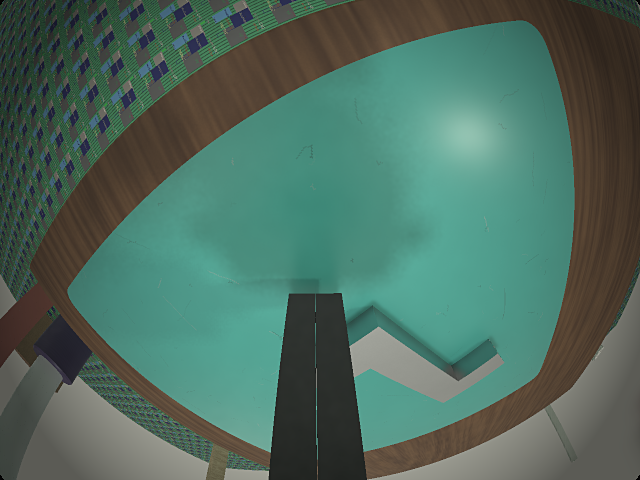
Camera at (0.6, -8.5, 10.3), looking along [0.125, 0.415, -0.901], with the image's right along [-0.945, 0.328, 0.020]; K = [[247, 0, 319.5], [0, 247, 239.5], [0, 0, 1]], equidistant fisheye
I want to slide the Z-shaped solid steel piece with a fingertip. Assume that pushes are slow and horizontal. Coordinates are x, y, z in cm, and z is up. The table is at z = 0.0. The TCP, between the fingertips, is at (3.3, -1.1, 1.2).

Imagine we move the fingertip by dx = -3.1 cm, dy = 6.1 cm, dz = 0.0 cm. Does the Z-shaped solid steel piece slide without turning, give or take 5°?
Yes

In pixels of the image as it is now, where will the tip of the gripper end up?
(394, 357)

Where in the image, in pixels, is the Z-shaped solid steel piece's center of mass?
(417, 367)

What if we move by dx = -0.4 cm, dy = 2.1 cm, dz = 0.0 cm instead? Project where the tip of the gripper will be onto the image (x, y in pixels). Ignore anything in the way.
(335, 330)

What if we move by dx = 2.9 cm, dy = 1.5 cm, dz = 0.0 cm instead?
(275, 337)
